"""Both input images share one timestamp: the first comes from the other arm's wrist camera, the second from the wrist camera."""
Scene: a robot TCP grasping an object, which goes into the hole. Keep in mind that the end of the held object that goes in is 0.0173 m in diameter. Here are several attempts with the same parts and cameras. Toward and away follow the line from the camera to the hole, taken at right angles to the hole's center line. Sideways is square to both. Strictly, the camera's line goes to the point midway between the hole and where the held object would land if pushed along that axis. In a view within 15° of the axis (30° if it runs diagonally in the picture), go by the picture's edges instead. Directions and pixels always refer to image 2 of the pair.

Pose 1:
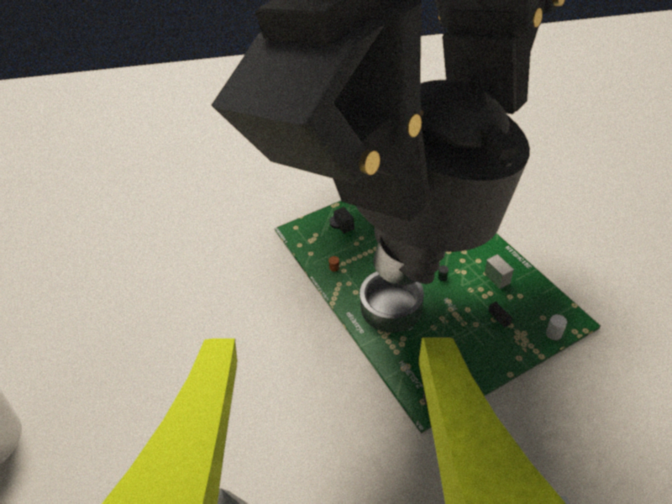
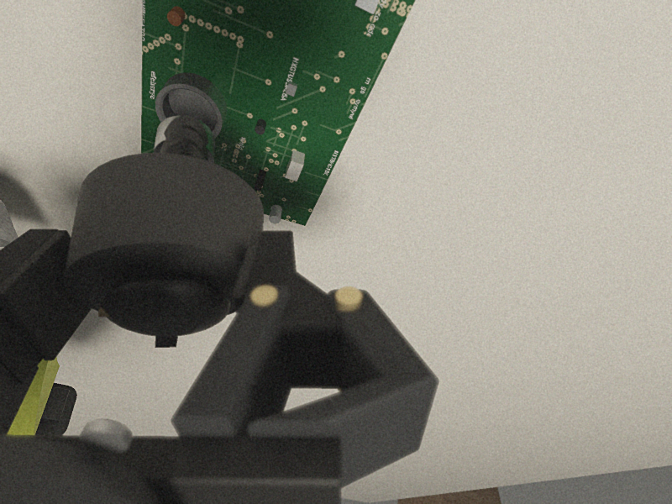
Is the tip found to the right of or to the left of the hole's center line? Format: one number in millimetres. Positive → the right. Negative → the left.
2
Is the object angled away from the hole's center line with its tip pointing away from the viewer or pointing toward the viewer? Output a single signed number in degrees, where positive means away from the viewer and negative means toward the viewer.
-3
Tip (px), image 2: x=186, y=136

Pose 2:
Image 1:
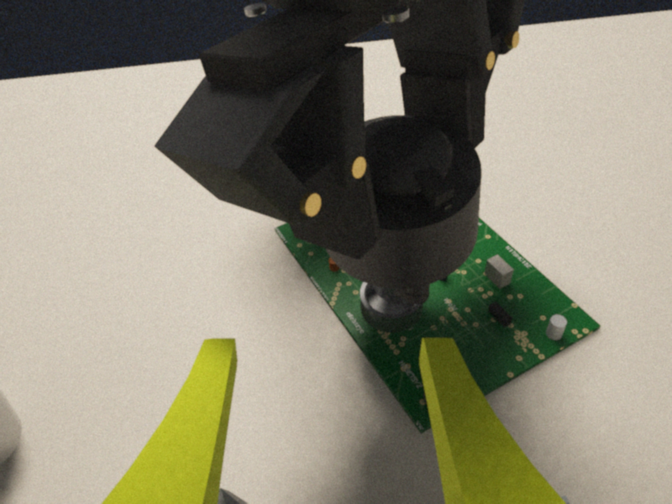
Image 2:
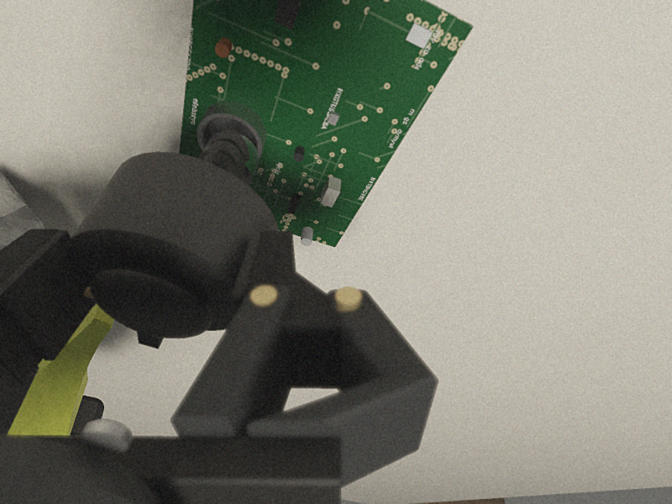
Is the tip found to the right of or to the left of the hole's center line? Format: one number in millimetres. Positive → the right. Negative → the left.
3
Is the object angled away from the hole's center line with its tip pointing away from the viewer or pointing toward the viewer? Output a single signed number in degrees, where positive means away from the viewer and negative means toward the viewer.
-5
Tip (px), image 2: x=234, y=152

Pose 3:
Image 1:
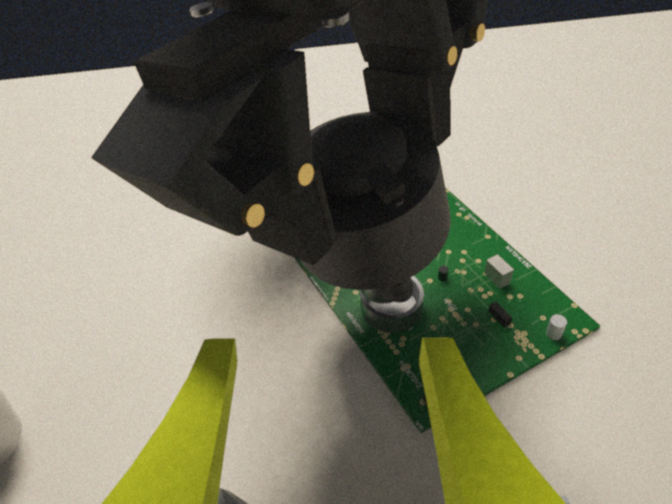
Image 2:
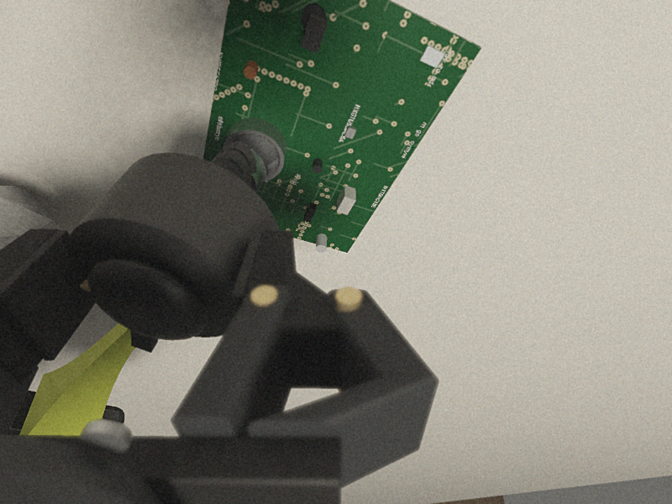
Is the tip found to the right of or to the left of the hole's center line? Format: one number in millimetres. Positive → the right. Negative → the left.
-3
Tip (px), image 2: x=242, y=165
